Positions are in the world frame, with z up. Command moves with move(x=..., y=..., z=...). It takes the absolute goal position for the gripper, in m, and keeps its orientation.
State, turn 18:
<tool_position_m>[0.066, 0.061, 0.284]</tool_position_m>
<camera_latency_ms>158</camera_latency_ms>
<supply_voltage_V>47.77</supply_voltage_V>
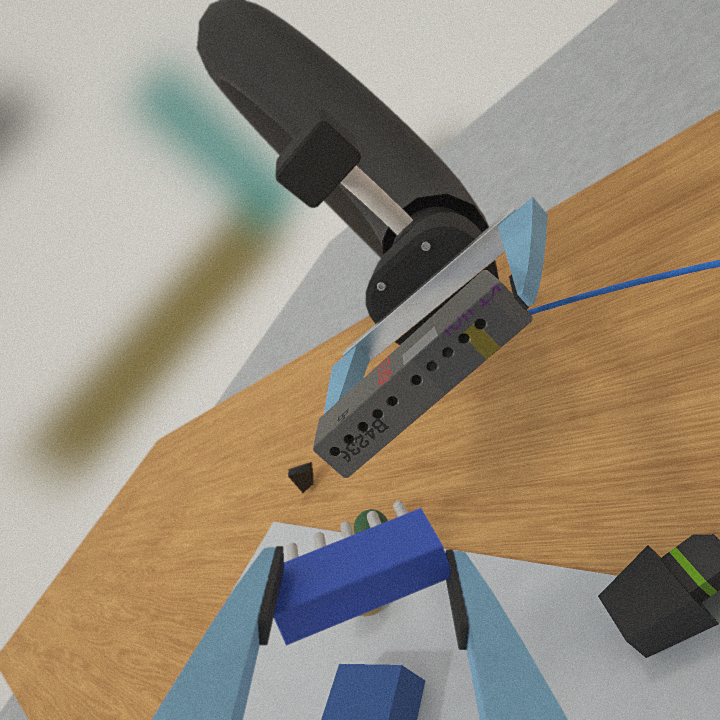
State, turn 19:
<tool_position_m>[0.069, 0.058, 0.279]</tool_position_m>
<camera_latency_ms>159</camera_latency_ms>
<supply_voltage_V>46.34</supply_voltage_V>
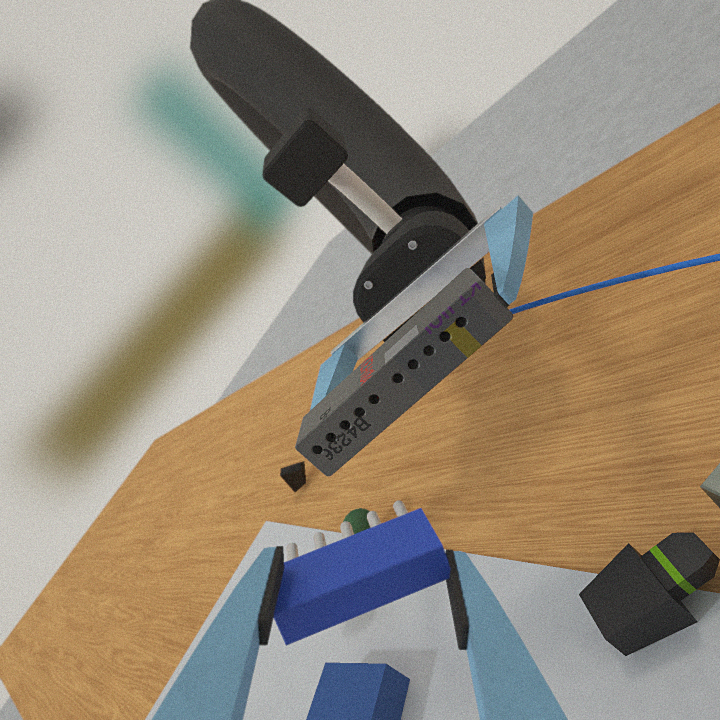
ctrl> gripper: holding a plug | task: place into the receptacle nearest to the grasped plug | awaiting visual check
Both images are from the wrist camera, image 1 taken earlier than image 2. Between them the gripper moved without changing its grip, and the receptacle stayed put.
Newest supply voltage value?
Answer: 46.34 V
